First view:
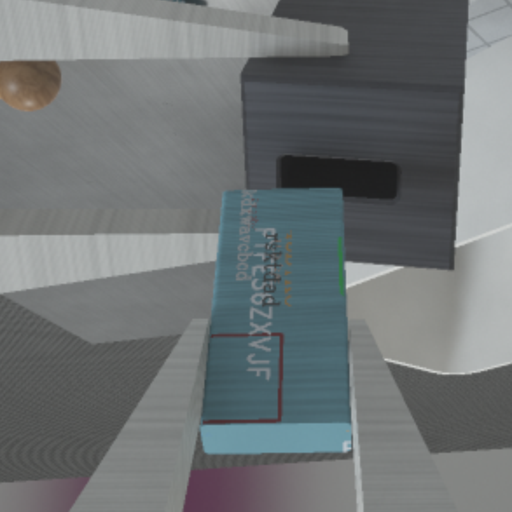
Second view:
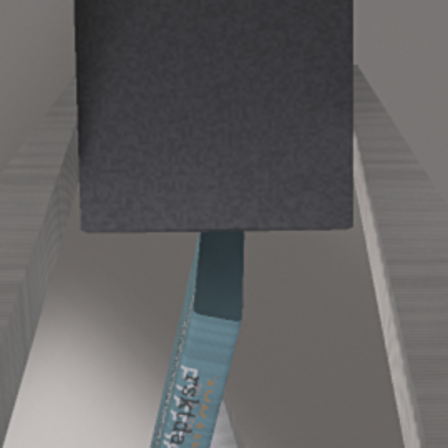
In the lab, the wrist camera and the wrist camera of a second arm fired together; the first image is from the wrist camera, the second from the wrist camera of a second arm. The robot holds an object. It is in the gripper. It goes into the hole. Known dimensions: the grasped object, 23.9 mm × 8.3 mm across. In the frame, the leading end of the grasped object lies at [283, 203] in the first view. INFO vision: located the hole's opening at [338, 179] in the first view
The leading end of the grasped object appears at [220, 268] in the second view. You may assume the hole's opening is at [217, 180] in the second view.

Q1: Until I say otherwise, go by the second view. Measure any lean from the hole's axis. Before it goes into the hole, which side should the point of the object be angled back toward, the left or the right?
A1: It should be angled back toward the left.
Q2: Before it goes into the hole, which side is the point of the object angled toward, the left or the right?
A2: It's angled toward the right.
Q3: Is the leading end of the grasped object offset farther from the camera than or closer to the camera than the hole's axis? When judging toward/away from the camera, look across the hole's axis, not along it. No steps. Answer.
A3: closer
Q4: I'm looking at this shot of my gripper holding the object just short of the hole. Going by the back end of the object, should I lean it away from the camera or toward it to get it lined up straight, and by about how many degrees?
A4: Toward the camera, 9°
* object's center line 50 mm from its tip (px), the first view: [277, 423]
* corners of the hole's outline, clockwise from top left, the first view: [279, 156], [397, 164], [396, 202], [280, 193]
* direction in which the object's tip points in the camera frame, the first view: [0.00, -0.63, 0.78]
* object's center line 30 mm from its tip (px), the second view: [187, 405]
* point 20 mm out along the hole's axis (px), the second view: [219, 282]
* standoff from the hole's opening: 11.9 mm
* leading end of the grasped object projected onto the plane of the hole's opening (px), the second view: [219, 204]
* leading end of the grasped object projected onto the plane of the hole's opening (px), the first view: [293, 174]
